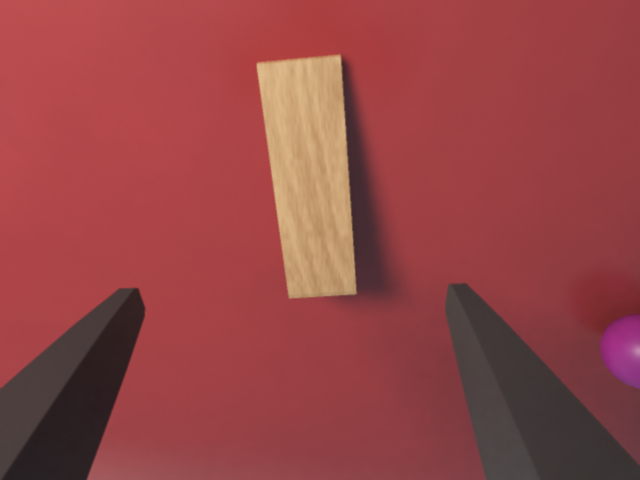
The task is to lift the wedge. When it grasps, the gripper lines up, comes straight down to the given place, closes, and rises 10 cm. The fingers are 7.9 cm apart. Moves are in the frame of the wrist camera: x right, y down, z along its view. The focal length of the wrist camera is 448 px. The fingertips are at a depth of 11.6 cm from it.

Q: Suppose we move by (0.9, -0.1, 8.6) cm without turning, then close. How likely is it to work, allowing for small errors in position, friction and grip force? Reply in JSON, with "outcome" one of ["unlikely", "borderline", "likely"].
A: {"outcome": "likely"}

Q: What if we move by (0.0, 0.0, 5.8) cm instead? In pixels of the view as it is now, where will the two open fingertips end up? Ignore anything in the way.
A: (201, 278) and (404, 275)

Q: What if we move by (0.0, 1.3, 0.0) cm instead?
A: (142, 349) and (446, 346)

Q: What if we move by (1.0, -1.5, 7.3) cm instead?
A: (235, 239) and (422, 236)
